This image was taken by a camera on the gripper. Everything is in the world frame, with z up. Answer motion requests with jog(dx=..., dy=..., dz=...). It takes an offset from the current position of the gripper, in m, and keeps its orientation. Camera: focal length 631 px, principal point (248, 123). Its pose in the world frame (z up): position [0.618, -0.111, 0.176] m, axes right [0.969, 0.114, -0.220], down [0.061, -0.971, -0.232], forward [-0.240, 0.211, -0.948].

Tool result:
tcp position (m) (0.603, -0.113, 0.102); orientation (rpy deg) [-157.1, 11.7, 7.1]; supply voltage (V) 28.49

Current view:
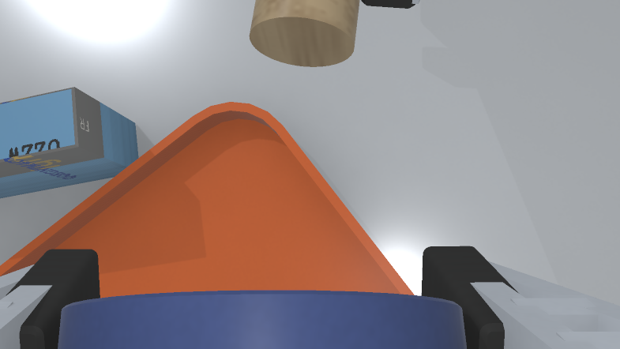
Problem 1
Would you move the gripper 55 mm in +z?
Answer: jog(dx=0.000, dy=0.000, dz=0.055)

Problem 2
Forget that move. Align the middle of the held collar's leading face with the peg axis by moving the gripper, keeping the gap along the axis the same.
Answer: jog(dx=0.000, dy=0.000, dz=0.001)
